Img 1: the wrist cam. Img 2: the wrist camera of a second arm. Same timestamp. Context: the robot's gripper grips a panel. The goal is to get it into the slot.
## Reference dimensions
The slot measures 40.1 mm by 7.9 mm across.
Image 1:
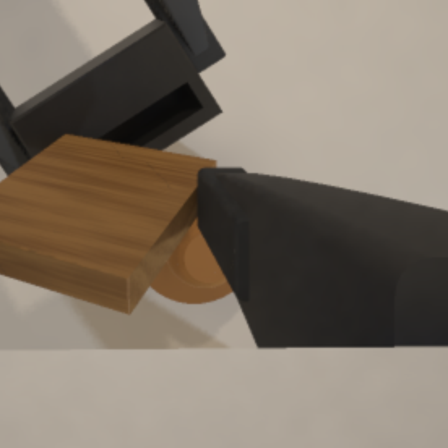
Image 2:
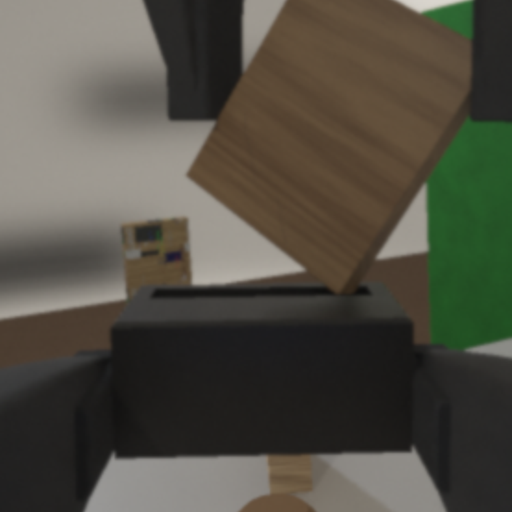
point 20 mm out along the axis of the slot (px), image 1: [137, 156]
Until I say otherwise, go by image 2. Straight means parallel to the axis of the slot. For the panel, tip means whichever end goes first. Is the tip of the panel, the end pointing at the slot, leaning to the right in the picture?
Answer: No
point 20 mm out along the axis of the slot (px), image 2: [260, 183]
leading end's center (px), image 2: [265, 232]
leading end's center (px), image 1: [137, 159]
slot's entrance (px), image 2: [261, 291]
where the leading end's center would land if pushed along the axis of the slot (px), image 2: [266, 287]
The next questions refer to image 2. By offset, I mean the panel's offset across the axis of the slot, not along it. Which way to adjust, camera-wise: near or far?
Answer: Near.
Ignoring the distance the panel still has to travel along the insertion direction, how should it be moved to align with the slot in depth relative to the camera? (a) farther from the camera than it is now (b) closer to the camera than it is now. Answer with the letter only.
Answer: b
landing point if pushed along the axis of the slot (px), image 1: [133, 148]
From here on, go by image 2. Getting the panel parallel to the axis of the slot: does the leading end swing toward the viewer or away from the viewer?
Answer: toward
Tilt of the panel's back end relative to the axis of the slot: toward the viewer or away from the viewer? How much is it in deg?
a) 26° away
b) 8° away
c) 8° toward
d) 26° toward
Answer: c
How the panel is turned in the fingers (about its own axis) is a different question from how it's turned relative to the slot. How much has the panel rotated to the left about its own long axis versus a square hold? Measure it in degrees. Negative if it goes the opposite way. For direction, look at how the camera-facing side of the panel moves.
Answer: -3
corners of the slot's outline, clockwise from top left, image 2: [155, 288], [366, 285], [373, 295], [148, 298]
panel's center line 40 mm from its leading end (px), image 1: [50, 245]
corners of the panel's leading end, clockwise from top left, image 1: [66, 133], [216, 159], [217, 188], [67, 159]
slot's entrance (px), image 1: [129, 136]
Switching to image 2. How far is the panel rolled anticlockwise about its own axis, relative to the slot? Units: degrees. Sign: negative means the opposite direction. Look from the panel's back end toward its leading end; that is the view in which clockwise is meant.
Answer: -32
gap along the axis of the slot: 11 mm
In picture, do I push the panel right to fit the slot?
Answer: No
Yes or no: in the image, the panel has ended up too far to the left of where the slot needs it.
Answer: No
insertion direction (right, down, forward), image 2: [0.01, 0.99, 0.11]
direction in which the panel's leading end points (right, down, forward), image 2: [-0.51, 0.84, 0.19]
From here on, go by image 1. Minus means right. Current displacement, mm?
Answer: -1 mm
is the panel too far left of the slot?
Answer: no
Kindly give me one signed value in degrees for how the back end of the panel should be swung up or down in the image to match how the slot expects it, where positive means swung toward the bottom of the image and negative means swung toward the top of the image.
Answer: -10°
